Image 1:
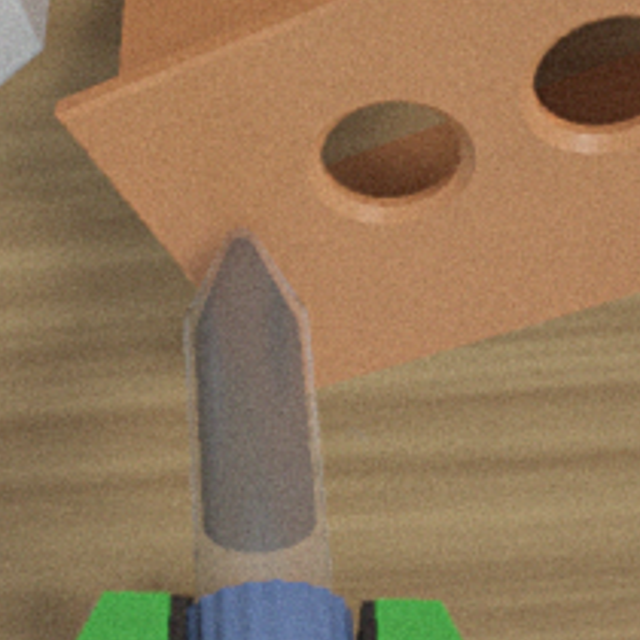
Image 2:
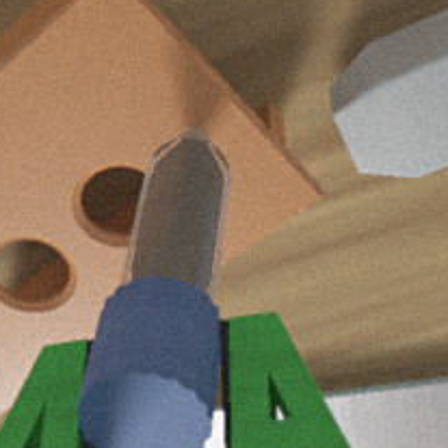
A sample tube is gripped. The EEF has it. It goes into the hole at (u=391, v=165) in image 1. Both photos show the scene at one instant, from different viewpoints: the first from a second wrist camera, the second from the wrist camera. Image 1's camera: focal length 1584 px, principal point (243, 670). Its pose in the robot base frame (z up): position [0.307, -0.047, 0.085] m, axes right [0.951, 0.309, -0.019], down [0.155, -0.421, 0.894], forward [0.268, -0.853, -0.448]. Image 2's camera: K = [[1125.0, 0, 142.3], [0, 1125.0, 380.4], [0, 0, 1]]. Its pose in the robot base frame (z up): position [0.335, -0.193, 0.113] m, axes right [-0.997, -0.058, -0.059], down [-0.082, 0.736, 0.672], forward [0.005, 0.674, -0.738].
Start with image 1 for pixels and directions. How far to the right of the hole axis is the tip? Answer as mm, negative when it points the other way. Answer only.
-10.6
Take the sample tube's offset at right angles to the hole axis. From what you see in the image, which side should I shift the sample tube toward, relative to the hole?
The right
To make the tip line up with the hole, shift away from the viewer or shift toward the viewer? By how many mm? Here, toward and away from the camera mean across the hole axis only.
6.7 mm toward
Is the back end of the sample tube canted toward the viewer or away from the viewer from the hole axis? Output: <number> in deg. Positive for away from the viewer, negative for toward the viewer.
0
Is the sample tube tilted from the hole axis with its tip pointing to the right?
no
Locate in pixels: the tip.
(240, 238)
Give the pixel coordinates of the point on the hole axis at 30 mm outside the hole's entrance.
(402, 542)
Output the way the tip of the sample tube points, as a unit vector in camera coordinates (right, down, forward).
[-0.05, -0.89, 0.45]
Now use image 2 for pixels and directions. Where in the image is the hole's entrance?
(121, 206)
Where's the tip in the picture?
(196, 135)
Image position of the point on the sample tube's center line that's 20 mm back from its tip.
(176, 246)
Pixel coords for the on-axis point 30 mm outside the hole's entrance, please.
(98, 384)
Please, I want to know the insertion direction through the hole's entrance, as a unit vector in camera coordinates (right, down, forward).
[0.06, -0.67, 0.74]
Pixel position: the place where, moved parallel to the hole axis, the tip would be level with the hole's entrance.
(196, 134)
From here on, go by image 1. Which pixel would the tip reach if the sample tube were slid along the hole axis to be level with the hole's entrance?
(240, 235)
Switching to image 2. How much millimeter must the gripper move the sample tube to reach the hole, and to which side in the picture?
7.4 mm to the left
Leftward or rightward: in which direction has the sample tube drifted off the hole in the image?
Rightward
